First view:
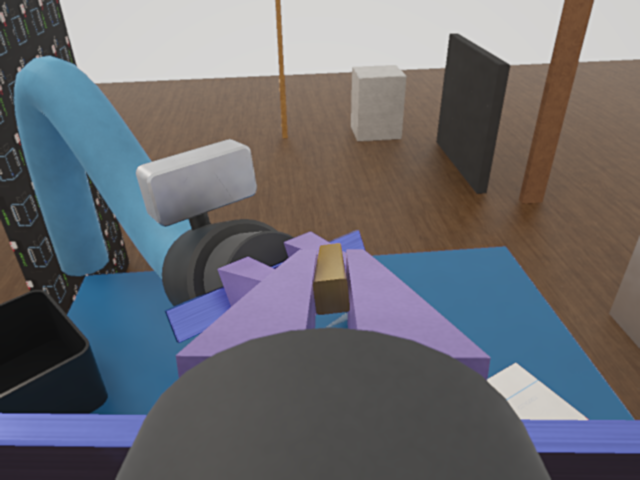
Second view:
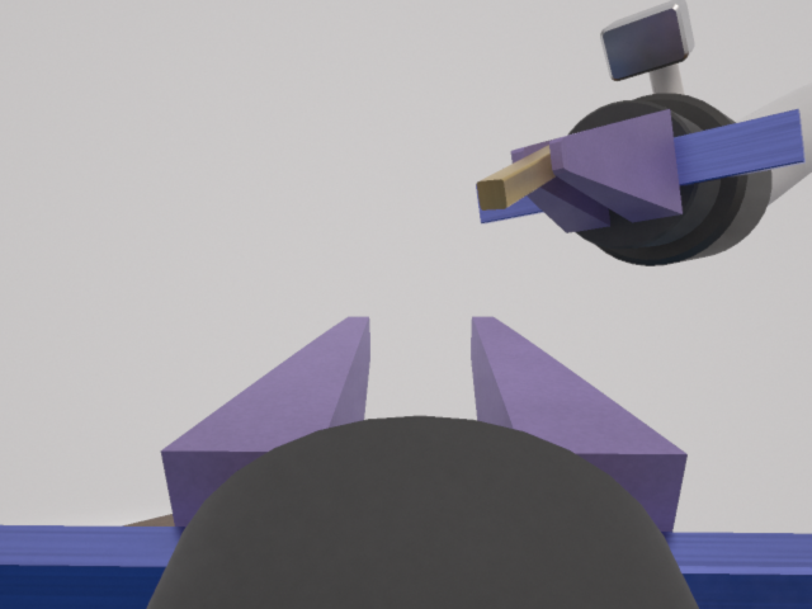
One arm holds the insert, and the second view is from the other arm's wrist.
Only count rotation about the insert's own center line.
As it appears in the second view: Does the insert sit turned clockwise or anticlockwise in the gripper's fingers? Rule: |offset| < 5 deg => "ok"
clockwise
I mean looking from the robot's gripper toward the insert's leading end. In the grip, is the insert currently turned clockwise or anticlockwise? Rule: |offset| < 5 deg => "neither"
anticlockwise
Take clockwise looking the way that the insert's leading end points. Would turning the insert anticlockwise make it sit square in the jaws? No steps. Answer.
no
